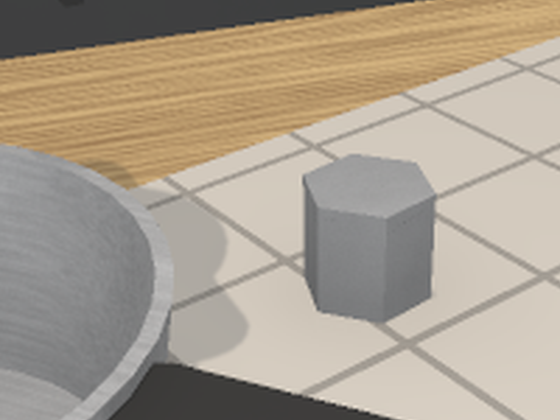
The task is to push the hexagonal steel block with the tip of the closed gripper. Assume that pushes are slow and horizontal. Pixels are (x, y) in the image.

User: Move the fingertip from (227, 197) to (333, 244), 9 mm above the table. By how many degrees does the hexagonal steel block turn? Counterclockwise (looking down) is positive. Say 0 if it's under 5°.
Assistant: 0
